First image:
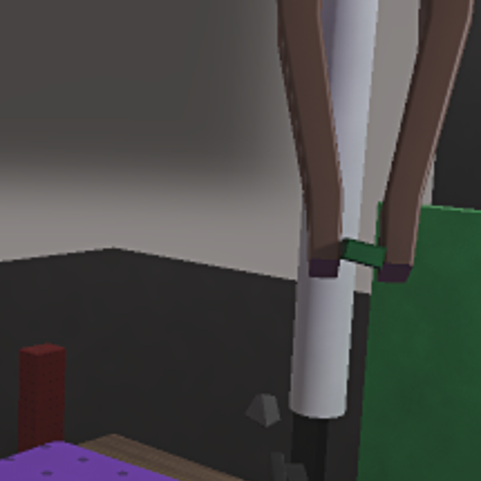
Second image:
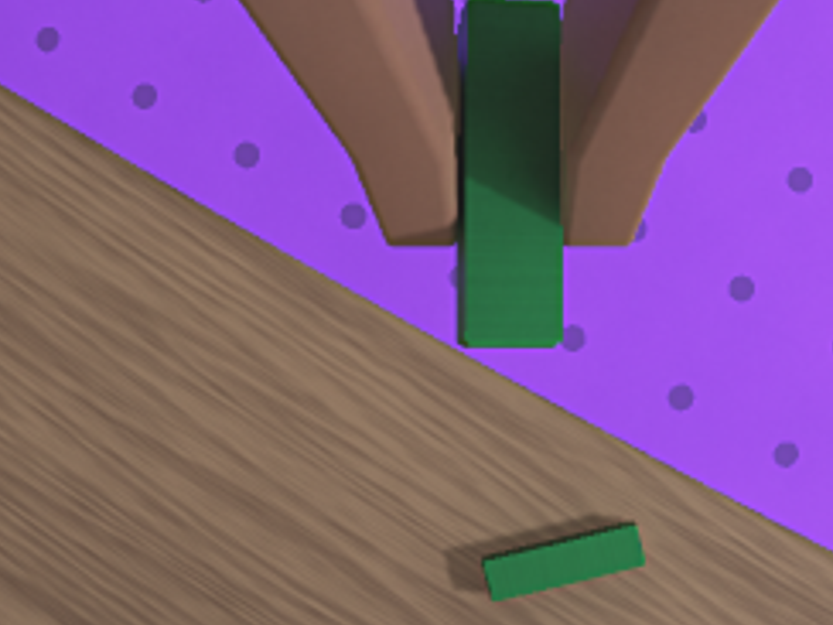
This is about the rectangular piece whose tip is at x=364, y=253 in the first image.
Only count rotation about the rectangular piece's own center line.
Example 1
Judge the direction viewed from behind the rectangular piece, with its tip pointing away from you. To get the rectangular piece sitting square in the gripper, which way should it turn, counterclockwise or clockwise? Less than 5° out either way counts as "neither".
clockwise
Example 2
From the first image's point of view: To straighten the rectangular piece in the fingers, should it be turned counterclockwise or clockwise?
counterclockwise
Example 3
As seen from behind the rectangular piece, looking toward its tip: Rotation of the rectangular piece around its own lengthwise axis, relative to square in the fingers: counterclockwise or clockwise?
counterclockwise
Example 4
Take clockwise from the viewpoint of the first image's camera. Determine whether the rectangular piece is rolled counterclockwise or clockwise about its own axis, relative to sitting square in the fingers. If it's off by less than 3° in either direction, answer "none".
clockwise
